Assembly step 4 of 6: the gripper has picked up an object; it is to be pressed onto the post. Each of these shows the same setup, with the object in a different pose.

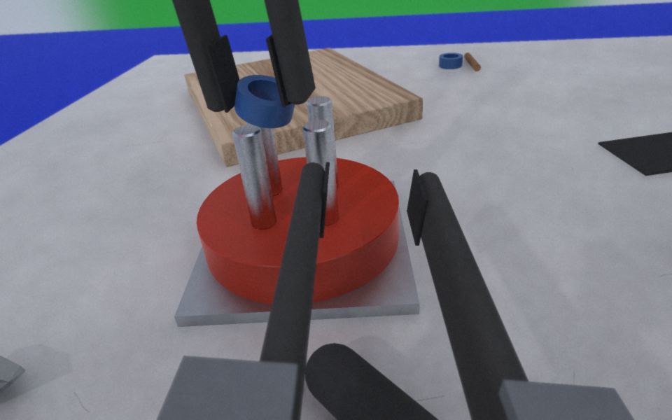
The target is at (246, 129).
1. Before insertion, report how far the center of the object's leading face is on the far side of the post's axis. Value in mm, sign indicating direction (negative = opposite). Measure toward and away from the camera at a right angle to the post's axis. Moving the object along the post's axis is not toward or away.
+4.8
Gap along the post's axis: 3.9 mm

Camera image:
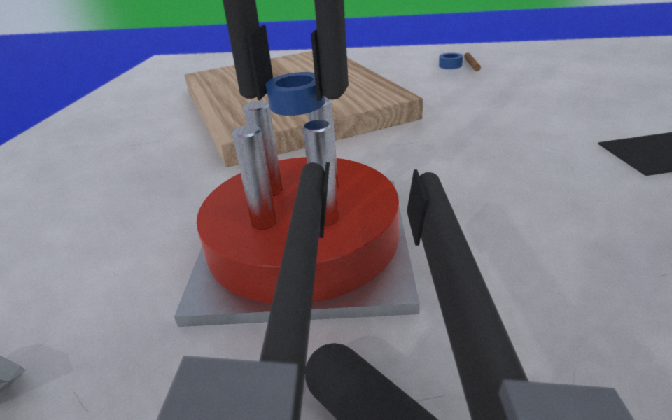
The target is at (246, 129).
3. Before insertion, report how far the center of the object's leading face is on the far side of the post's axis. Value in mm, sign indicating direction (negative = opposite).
+9.3
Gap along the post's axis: 3.4 mm

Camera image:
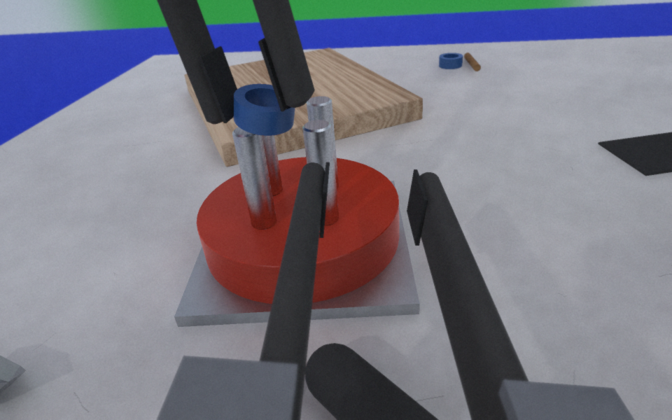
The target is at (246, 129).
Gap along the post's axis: 2.9 mm
